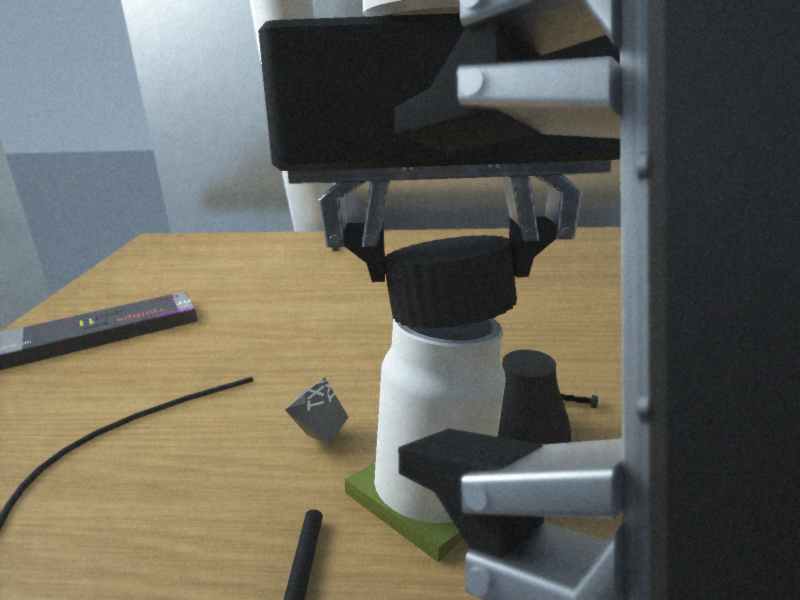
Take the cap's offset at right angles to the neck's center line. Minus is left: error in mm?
1.9 mm

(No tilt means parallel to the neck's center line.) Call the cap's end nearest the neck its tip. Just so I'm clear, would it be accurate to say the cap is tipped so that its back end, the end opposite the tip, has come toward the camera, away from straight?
No

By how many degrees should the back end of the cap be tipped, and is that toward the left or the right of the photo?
13°, toward the right.

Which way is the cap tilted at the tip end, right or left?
Right

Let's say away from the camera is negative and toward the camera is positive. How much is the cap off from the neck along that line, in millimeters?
-2.6 mm
